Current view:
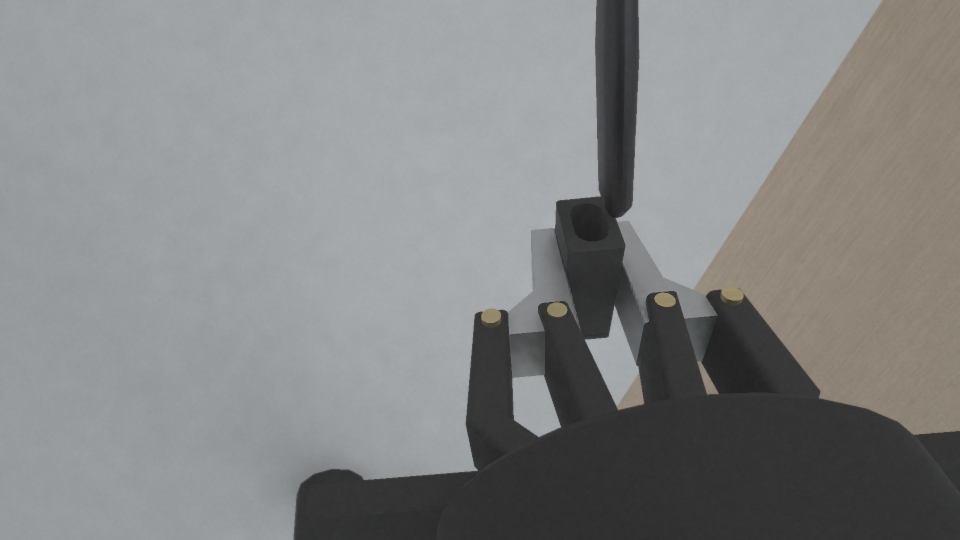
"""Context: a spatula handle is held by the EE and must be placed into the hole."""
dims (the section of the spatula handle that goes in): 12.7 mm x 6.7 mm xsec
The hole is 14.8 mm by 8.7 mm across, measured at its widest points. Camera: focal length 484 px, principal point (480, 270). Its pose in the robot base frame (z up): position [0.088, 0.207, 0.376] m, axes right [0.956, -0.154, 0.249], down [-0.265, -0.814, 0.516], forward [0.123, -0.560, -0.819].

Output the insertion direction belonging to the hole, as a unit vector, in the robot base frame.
[-0.01, -0.97, -0.22]

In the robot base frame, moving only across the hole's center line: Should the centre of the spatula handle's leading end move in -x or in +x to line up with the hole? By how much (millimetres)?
-x, 6.1 mm

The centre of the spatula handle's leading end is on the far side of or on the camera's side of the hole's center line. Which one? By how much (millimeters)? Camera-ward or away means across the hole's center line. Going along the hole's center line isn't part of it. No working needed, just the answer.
Far side, 2.0 mm

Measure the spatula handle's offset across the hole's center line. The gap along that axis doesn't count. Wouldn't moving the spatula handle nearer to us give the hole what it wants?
Yes

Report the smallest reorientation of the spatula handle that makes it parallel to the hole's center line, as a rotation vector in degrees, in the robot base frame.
[0, 2, -7]

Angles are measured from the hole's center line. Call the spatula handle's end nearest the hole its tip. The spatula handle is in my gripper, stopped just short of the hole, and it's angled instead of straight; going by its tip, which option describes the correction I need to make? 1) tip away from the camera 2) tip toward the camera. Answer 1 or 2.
2

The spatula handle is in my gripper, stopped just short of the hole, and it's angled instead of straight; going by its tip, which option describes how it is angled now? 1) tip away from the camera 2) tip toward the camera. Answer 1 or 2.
1

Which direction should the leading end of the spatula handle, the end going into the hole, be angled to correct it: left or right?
left

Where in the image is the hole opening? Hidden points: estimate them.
(589, 221)

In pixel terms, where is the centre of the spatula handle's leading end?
(614, 207)

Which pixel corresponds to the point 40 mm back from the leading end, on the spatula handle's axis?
(616, 51)

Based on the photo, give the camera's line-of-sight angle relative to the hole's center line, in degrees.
49 deg

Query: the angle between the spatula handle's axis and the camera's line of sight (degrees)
47 deg

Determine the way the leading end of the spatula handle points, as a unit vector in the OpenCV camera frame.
[0.20, 0.64, 0.74]

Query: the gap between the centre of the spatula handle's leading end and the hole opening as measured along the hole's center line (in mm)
3.8 mm

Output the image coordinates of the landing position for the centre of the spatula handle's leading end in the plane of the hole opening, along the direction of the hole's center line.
(613, 218)

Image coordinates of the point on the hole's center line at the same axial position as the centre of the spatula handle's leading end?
(590, 210)

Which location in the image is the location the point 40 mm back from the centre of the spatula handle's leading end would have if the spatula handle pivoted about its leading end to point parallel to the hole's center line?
(639, 45)
